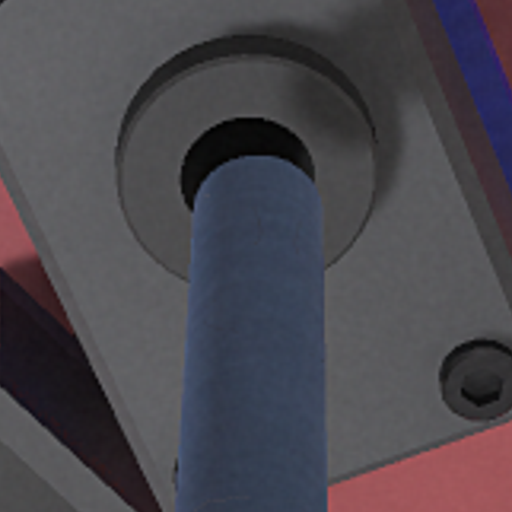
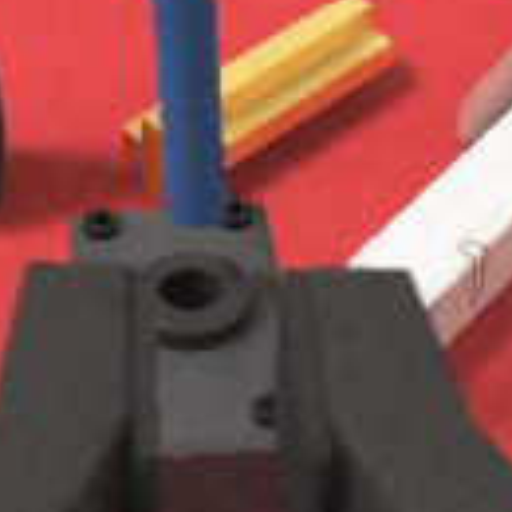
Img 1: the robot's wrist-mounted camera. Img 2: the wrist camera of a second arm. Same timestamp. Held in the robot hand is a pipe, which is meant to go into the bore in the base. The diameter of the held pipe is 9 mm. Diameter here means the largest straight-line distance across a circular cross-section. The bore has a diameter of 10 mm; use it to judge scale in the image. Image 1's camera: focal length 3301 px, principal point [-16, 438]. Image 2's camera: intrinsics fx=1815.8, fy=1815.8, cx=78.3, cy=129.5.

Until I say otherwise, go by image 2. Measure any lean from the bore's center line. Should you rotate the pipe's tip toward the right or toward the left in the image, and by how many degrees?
Toward the left, 2°
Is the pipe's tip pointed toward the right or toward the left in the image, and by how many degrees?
Toward the right, 2°
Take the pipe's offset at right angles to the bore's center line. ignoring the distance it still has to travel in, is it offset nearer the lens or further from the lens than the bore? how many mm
further from the lens, 2.9 mm
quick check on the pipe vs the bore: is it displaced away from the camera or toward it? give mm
away from the camera, 2.9 mm
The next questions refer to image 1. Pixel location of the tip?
[257, 214]
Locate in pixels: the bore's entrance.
[247, 179]
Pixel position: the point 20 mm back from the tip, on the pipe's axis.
[255, 347]
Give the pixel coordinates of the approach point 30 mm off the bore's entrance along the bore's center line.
[257, 367]
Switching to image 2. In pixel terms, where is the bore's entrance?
[190, 289]
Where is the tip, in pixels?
[197, 210]
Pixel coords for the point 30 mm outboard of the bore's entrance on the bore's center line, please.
[186, 130]
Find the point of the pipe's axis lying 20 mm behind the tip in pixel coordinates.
[189, 101]
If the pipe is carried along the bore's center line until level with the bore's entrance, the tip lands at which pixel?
[198, 276]
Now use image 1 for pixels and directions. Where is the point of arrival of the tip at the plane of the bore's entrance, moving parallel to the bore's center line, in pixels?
[253, 139]
